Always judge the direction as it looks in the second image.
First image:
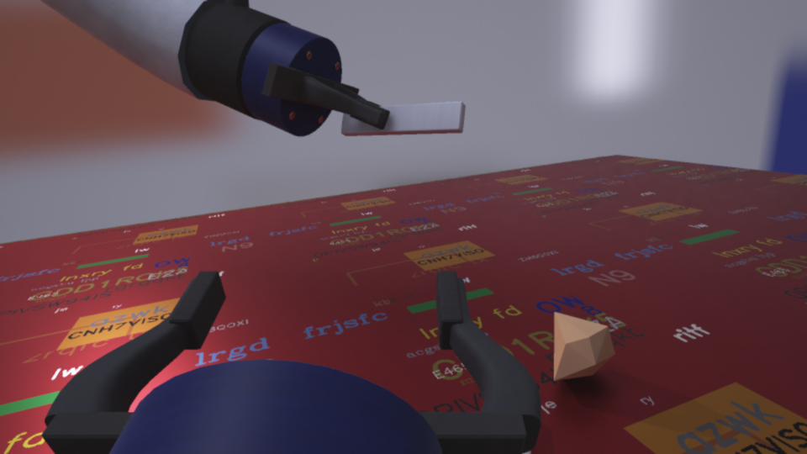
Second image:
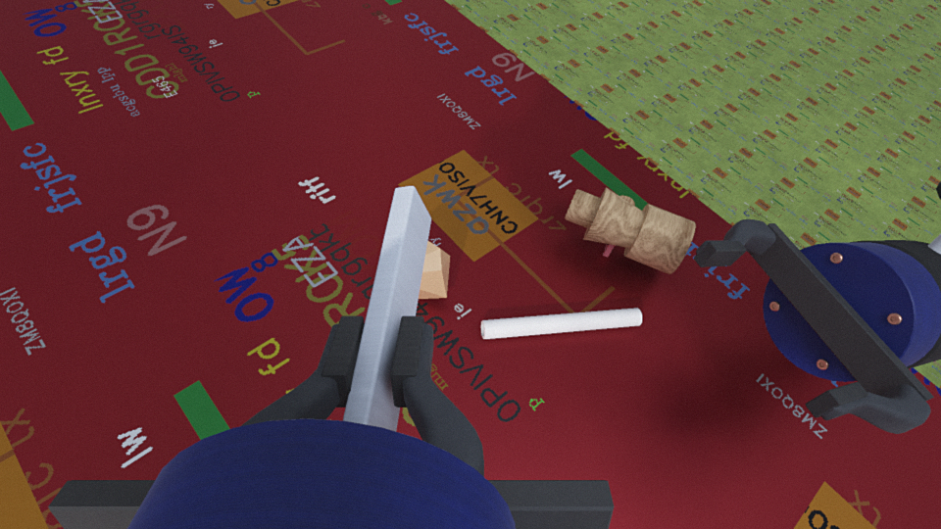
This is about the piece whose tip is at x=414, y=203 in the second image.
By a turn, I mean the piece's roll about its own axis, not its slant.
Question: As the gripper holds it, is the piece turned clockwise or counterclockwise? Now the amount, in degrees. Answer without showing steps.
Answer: 16 degrees counterclockwise

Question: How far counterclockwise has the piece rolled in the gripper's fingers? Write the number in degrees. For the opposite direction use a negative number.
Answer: 16
